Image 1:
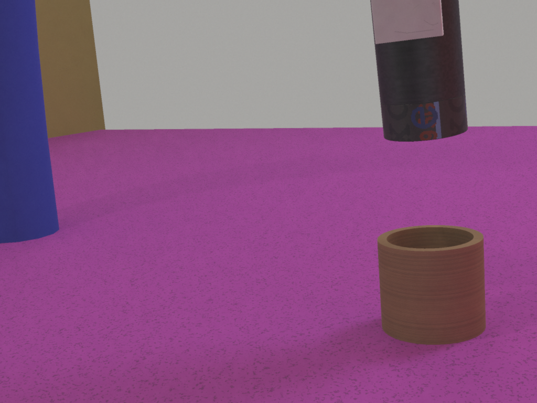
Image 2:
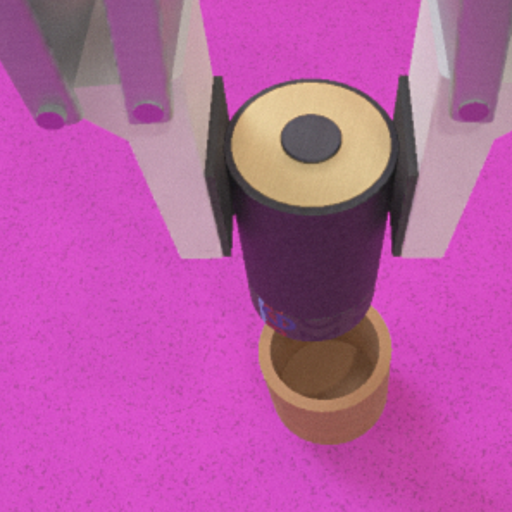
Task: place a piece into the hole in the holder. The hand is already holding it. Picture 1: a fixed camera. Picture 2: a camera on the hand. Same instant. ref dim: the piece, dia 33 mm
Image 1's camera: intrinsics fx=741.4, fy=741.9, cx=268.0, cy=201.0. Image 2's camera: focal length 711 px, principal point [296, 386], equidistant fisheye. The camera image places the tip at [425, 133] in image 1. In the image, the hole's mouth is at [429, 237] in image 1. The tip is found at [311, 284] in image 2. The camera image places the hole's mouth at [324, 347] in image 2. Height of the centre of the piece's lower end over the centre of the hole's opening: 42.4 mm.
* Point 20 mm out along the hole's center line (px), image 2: [321, 320]
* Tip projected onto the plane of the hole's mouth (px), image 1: [429, 236]
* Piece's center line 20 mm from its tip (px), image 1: [421, 83]
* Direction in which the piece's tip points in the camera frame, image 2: [0.02, 0.31, 0.95]
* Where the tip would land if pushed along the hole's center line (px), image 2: [320, 348]
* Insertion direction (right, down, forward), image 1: [0.08, 0.98, 0.19]
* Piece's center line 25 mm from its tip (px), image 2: [311, 236]

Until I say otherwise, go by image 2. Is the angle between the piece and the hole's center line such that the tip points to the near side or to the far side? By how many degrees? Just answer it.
2.7 degrees to the far side

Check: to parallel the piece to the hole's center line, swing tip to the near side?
Yes

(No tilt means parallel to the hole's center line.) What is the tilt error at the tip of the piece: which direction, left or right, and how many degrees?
Left, 3.3°

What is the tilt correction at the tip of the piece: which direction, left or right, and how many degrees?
Right, 3.3°
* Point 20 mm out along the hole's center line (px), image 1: [427, 189]
